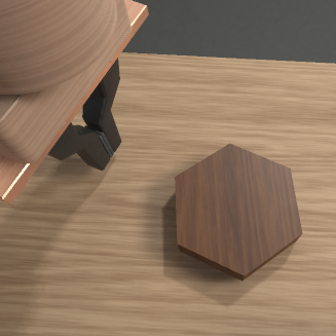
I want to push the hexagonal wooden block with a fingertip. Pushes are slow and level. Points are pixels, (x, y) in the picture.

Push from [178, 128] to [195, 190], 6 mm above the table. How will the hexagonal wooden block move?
It slides, and turns counterclockwise by about 20° (seen from above).
